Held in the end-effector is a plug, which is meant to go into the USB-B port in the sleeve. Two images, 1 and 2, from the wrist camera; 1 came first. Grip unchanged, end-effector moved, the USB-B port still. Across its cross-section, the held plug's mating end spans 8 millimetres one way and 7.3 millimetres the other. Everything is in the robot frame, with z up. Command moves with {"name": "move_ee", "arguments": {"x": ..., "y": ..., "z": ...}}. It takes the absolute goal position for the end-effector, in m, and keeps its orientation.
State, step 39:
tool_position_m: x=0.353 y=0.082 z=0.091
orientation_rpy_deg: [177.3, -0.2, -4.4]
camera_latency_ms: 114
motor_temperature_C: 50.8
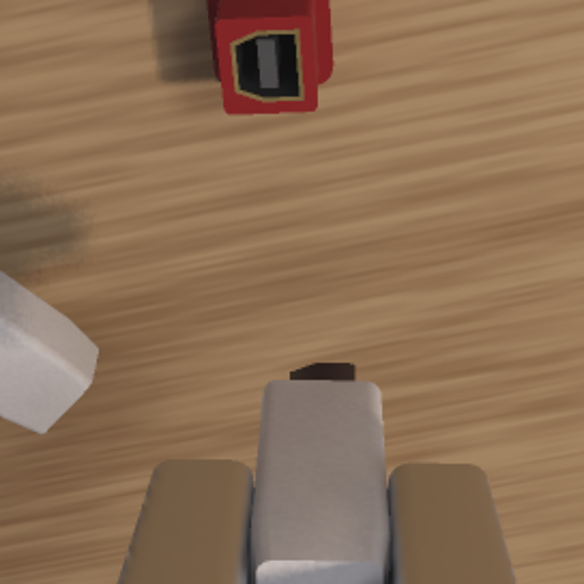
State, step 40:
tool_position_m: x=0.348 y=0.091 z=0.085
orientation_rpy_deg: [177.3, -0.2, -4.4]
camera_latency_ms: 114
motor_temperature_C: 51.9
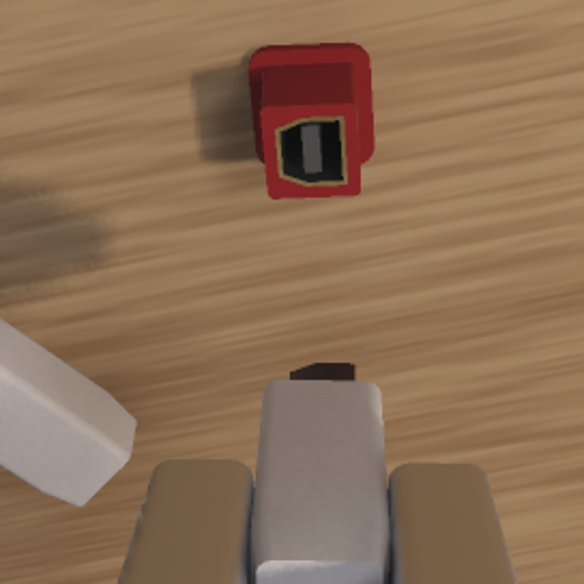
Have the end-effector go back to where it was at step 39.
{"name": "move_ee", "arguments": {"x": 0.353, "y": 0.082, "z": 0.091}}
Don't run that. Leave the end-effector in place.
{"name": "move_ee", "arguments": {"x": 0.348, "y": 0.091, "z": 0.085}}
